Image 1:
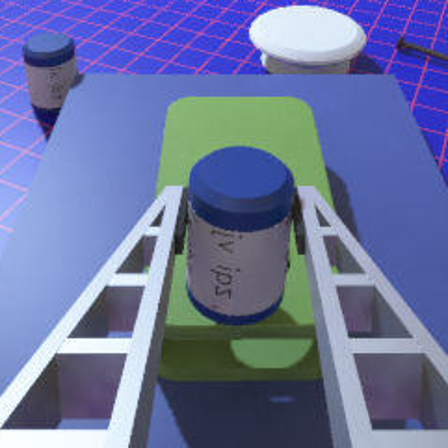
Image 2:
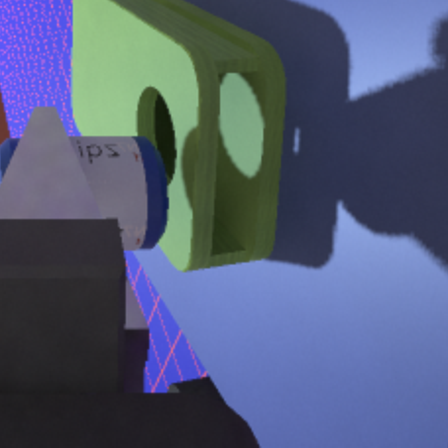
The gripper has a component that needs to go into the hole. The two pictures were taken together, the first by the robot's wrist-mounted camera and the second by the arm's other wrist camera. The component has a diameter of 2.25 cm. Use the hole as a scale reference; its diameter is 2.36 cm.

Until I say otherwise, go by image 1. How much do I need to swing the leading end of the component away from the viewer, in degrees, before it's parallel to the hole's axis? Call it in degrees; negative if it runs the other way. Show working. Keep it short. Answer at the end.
If it were straight, the component would be seen about 39° from end-on
It's seen about 45° from end-on
Its back end leans 45 - 39 = 6° away from the viewer, so its leading end points toward the viewer
=> 6
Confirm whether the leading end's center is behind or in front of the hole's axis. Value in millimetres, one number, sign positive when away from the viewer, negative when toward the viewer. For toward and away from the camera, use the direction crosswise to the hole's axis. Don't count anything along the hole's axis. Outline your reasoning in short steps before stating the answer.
Image 1: leading end at (234, 291), hole at (246, 253)
Image 2: leading end at (154, 190), hole at (155, 136)
Let g be the gap along the axis, d the offset away from image 1's camera, and s the offset to the right in image 1
s ≈ -2.6 mm
In image 1 it looks -8.3 mm out along the axis: 0.67 g + 0.75 d + 0.01 s = -8.3
In image 2 it looks 1.7 mm out along the axis: 0.93 g + 0.33 d - 0.18 s = 1.7
Solving: g = 7.7 mm, d = -17.9 mm
=> -17.9
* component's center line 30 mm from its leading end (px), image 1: (241, 181)
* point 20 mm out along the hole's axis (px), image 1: (248, 195)
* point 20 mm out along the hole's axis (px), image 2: (74, 144)
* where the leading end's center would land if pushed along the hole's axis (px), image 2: (187, 186)
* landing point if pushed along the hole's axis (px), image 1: (234, 314)
